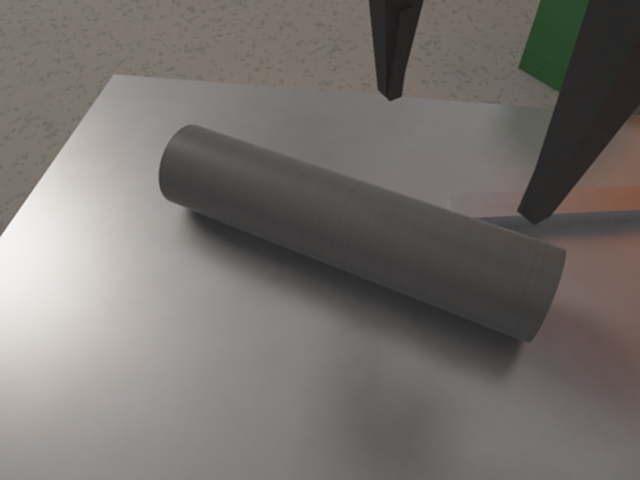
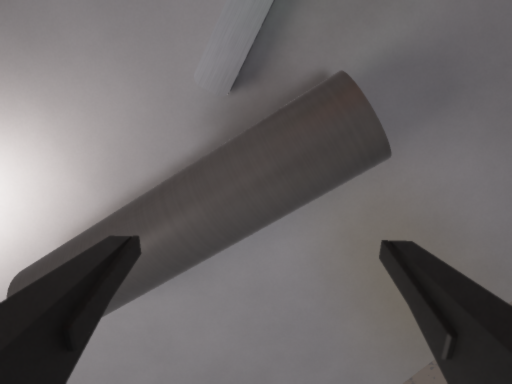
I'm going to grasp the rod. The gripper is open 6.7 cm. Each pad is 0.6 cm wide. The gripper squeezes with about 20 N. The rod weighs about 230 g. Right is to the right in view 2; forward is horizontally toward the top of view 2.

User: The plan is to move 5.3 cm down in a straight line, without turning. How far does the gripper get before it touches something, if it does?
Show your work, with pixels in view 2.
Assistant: Path of the gripper's tip: (259, 246) to (260, 185)
Height above the table: 8.2 cm to 2.8 cm
After 4.6 cm, a finger hits the rod at (178, 195).
Answer: About 4.6 cm
